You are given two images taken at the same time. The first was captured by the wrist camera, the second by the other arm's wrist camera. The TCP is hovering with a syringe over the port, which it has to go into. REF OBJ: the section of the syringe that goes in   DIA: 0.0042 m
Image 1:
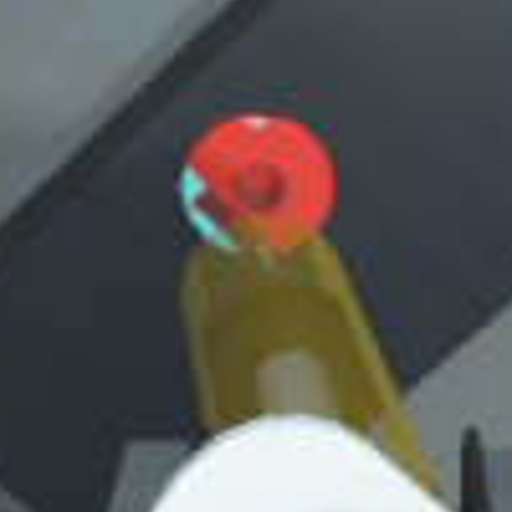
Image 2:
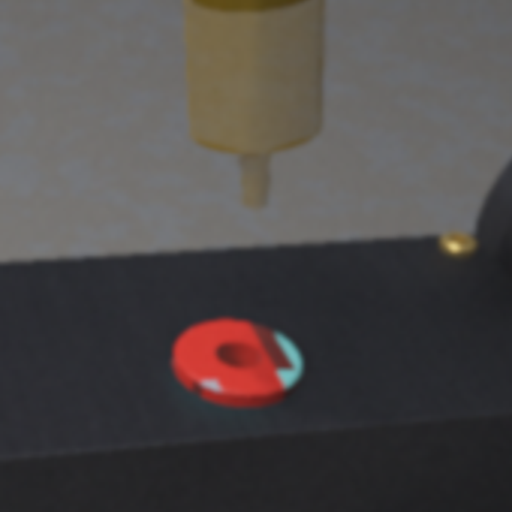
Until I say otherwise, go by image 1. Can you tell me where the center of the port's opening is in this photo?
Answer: (257, 189)
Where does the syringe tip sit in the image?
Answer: (251, 254)
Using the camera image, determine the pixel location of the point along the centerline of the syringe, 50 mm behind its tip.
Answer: (314, 459)
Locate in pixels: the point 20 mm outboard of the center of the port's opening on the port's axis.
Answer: (249, 249)
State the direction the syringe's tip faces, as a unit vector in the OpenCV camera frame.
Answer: [-0.18, -0.32, 0.93]
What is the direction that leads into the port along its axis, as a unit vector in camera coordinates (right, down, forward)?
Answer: [-0.02, -0.36, 0.93]
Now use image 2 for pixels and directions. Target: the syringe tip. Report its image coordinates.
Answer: (255, 203)
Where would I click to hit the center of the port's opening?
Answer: (238, 354)
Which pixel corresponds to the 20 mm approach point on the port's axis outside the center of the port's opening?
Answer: (259, 240)
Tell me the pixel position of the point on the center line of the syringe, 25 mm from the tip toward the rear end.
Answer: (254, 23)
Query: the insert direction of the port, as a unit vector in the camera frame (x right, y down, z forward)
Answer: [-0.04, 0.80, 0.60]
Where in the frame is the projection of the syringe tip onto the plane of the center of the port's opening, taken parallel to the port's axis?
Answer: (228, 359)
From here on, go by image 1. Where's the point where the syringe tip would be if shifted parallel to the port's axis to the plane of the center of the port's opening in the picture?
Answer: (262, 173)
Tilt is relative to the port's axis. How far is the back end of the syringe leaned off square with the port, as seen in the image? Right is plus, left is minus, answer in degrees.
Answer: 8.6°
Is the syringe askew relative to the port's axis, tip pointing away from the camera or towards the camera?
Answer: away
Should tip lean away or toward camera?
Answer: toward
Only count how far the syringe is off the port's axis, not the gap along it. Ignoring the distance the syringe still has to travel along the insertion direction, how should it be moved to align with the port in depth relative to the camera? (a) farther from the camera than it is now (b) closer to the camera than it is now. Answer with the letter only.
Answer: a
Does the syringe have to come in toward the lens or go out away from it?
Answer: out
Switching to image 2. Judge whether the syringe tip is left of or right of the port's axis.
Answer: left
